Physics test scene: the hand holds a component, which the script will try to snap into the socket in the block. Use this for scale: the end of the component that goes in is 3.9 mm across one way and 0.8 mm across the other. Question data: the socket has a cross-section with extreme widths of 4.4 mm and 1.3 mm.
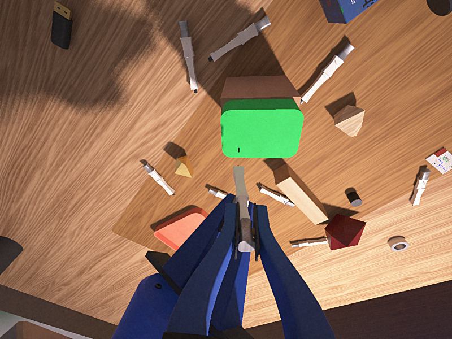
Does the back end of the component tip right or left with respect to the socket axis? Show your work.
Leading end at (238, 166)
50 mm back along its center line: (243, 218)
If it were straight, that would be at (235, 218)
The difference has a component of 7.8 px right
At about 1.79 px/mm, that's 7.8 / 1.79 = 4.4 mm
Its back end leans asin(4.4 / 50) = 5° that way, so its leading end points left
=> right
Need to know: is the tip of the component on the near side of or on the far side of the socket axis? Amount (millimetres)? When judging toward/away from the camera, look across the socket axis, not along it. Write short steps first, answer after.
Leading end at (238, 166), socket at (238, 150)
Gap along the axis ≈ 19.9 mm
Pushed straight in, it lands at (238, 152)
Its miss has a component of 2.7 px to the far side
Scale that way ≈ 1.03 px/mm
Offset = 2.7 / 1.03 = 2.6 mm
=> far side, 2.6 mm
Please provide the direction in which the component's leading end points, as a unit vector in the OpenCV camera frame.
[-0.02, -0.59, 0.80]
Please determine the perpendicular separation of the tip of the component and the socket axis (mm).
2.6 mm
